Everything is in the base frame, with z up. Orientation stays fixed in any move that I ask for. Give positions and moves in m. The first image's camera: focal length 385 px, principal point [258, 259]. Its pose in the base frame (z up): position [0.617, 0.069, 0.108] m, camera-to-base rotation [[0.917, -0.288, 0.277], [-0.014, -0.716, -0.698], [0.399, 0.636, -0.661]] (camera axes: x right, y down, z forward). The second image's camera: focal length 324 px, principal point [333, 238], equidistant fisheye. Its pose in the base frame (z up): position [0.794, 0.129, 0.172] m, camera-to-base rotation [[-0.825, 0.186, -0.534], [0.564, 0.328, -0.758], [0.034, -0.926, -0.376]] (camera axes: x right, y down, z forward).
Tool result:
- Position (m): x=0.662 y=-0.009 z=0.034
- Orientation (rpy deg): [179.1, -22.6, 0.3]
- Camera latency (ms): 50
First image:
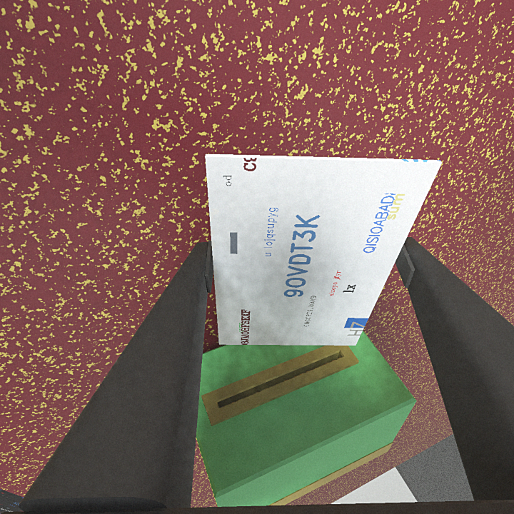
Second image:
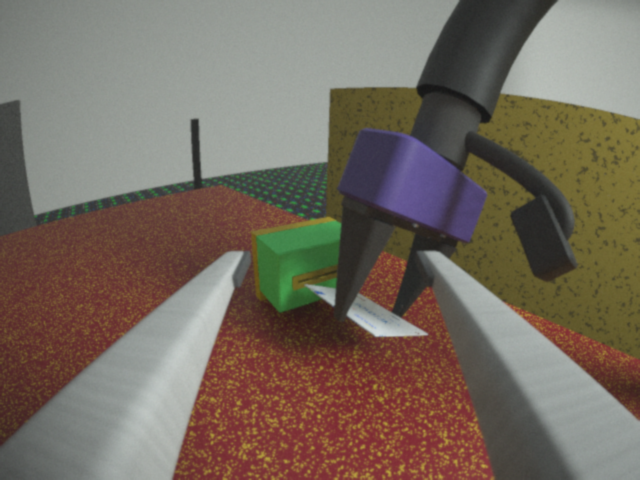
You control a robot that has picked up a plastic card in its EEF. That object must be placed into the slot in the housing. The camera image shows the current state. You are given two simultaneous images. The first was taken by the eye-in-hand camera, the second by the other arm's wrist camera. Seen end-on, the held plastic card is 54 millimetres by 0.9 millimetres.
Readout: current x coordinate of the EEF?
0.662 m
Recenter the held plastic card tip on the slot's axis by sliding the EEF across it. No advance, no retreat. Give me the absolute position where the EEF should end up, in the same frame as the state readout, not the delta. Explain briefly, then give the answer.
Now at x=0.662 y=-0.009 z=0.034
Move by x=-0.004 y=0.000 z=0.005
x: 0.662 - 0.004 = 0.658
y: -0.009 + 0.000 = -0.009
z: 0.034 + 0.005 = 0.039
=> x=0.658 y=-0.009 z=0.039
